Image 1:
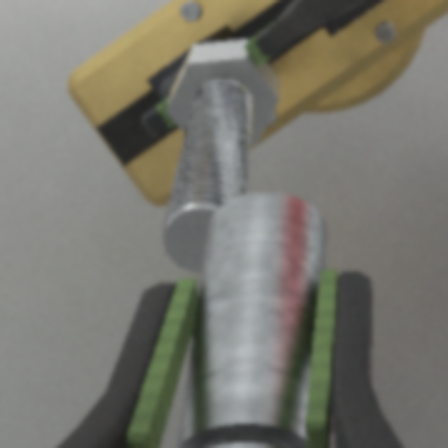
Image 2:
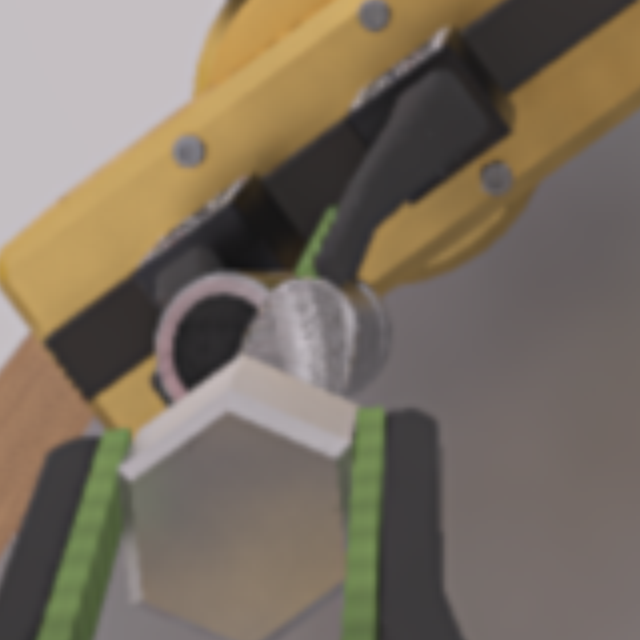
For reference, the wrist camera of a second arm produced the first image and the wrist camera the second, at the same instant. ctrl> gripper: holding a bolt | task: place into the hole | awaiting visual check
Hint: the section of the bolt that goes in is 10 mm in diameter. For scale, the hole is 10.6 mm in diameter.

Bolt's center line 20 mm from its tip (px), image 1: (213, 163)
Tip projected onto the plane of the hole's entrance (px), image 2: (312, 328)
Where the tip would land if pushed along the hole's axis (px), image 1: (199, 251)
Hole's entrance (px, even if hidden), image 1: (268, 228)
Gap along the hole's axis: 1.7 mm
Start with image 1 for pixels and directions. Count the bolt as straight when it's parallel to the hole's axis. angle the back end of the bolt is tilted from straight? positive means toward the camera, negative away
-20°
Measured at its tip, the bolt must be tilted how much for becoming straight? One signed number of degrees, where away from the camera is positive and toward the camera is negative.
+20°
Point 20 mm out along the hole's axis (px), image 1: (278, 110)
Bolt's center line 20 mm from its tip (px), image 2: (284, 394)
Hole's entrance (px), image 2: (221, 348)
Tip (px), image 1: (201, 240)
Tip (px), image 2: (306, 328)
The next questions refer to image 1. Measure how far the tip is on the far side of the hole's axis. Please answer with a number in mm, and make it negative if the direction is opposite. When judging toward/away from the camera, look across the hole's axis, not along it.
5.3
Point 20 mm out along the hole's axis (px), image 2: (129, 360)
